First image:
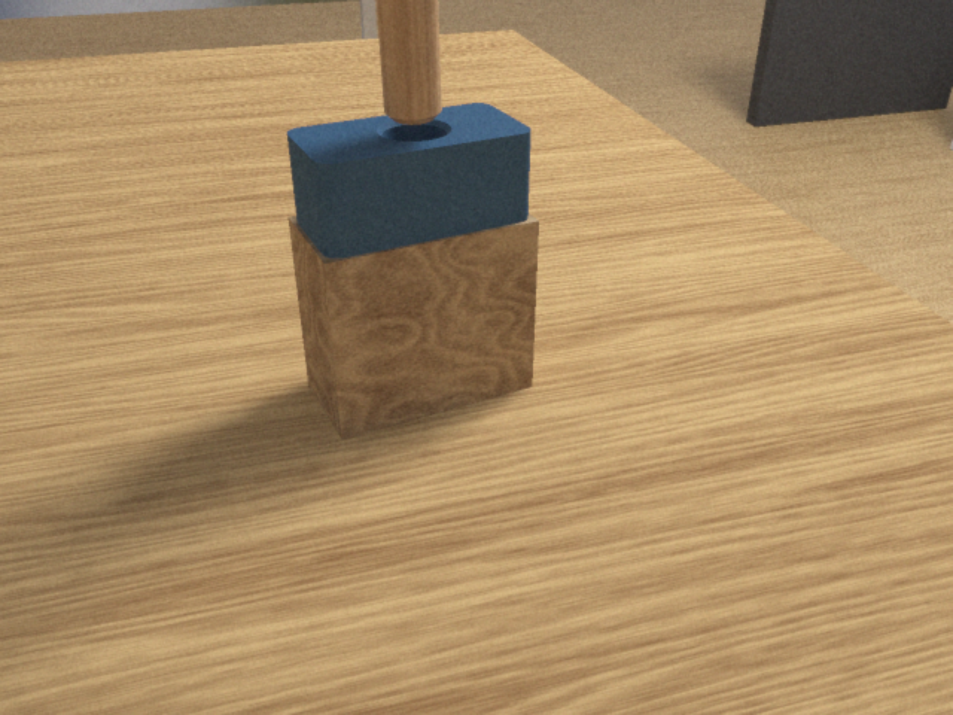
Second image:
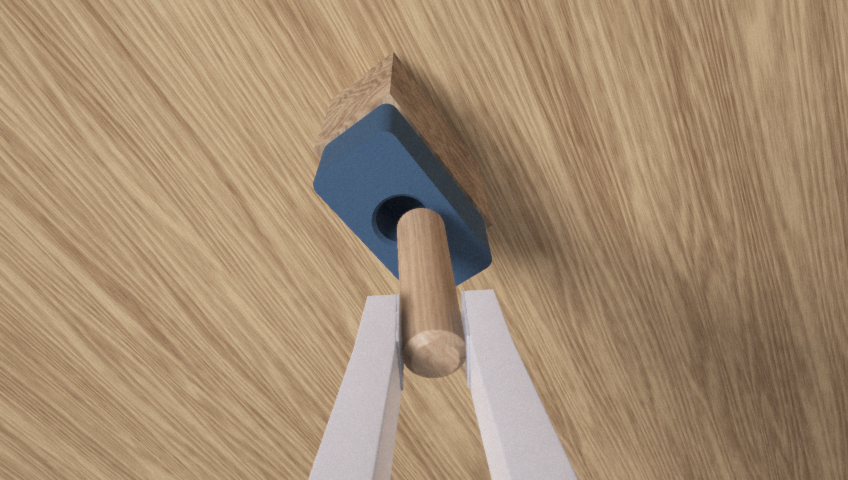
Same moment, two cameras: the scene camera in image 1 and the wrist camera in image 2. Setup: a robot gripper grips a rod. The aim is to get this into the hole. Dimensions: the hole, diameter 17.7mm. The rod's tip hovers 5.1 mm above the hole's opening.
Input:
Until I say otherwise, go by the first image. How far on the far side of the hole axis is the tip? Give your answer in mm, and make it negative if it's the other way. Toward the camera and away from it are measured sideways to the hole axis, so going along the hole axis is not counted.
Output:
-6
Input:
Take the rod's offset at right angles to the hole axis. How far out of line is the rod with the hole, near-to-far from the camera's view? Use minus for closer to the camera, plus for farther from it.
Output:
-6 mm
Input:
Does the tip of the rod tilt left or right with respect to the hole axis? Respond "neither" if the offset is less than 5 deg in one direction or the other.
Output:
neither
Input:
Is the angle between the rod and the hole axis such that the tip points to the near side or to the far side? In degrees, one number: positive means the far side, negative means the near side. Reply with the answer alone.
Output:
2
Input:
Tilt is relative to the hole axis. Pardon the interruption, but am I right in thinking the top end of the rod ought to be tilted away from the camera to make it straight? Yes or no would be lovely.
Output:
Yes
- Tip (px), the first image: (413, 117)
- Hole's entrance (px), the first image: (414, 129)
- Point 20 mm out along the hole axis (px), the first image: (411, 53)
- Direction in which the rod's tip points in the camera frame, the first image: [0.01, 0.83, 0.56]
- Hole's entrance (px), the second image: (402, 221)
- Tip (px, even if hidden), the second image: (420, 225)
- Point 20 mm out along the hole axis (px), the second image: (402, 255)
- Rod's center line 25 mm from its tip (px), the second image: (425, 270)
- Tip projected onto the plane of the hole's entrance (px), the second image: (420, 218)
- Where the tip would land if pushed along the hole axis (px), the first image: (414, 136)
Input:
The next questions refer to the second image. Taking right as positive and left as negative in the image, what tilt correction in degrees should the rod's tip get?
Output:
2°
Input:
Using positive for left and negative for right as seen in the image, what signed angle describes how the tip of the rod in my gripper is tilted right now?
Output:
2°
